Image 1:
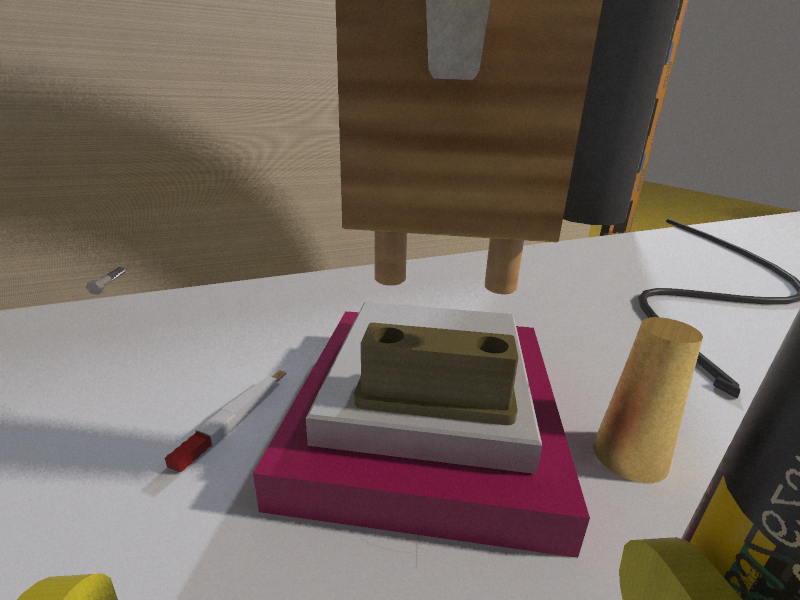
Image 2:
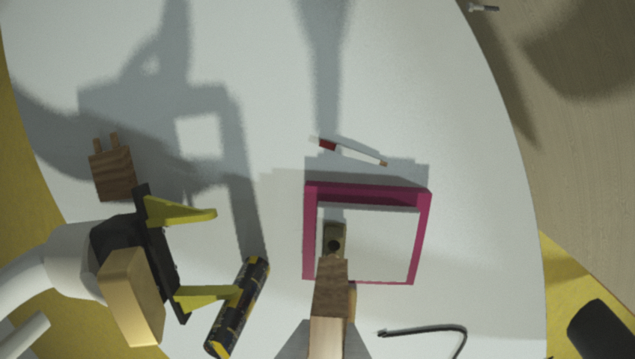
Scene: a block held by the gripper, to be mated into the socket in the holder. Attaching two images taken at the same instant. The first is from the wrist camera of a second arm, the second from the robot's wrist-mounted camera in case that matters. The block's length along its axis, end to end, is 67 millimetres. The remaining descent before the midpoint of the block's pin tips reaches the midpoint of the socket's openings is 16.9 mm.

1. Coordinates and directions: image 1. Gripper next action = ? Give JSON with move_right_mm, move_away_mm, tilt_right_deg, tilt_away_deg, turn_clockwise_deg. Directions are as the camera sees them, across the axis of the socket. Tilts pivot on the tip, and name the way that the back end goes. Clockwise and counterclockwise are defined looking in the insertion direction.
{"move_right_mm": -0.3, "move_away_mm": 0.0, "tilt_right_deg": 0, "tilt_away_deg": 0, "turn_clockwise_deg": 0}
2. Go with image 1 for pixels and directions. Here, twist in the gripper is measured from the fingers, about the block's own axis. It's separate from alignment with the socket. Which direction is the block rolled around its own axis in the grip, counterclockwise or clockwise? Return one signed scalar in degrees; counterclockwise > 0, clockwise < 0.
0
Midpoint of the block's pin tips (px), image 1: x=444, y=284
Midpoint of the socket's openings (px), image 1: x=439, y=339
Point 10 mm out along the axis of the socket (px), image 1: x=441, y=307
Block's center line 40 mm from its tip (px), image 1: x=456, y=122
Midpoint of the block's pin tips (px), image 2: x=331, y=276
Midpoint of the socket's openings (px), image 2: x=332, y=263
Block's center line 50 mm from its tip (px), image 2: x=327, y=329
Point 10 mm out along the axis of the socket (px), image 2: x=331, y=270
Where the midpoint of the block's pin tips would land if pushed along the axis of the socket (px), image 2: x=332, y=263
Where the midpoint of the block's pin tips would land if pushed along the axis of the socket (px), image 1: x=440, y=339
